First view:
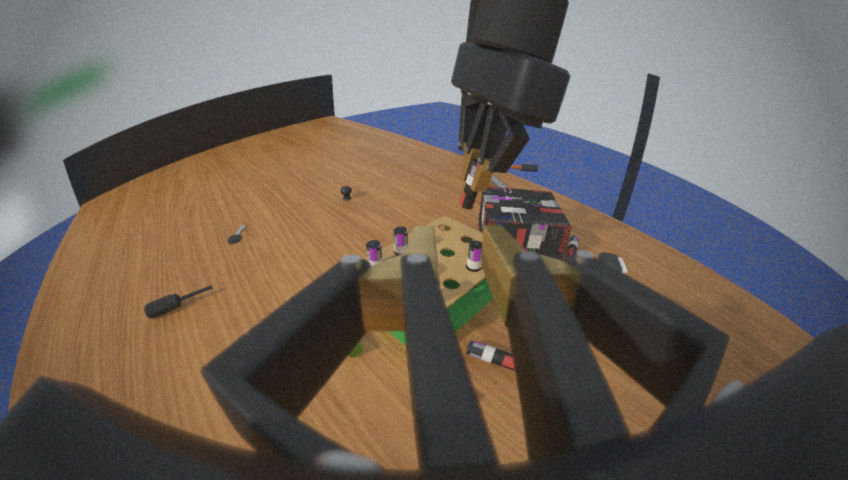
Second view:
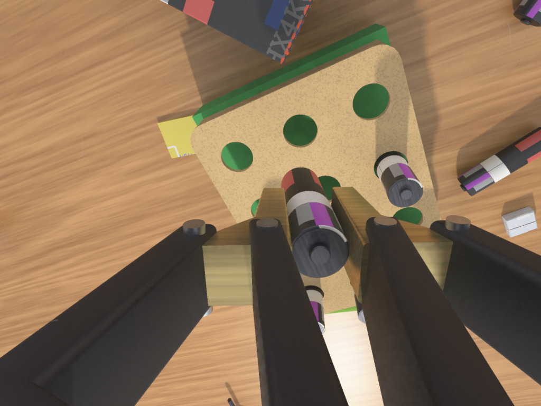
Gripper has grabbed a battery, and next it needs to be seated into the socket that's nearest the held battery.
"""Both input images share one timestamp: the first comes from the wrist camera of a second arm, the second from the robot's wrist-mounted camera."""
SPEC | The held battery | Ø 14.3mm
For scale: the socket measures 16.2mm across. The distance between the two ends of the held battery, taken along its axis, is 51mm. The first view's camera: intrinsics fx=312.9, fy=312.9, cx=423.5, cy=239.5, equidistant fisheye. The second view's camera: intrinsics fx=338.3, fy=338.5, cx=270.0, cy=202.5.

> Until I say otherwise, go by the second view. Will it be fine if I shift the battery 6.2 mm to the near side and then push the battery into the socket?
No. Tilt the battery's tail end 5° left and 9° to the far side, pivoting on its leading end. Then make that move, and push it straight in.
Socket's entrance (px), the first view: [467, 239]
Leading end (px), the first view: [466, 206]
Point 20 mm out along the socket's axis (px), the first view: [469, 223]
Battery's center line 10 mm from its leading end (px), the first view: [468, 197]
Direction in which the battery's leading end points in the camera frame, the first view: [-0.20, 0.80, 0.57]
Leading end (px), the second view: [300, 185]
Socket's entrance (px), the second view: [300, 131]
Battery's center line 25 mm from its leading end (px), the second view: [307, 211]
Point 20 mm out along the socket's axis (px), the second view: [300, 147]
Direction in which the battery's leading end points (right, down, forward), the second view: [-0.01, -0.37, 0.93]
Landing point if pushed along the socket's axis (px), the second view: [299, 144]
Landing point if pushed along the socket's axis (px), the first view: [462, 240]
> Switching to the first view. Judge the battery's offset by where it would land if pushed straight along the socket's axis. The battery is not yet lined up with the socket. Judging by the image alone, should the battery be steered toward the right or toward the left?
Toward the right
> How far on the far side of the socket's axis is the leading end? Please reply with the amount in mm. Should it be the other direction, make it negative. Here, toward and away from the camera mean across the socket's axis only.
-3.3
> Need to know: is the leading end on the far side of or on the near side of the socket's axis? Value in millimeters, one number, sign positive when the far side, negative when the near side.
-3.3
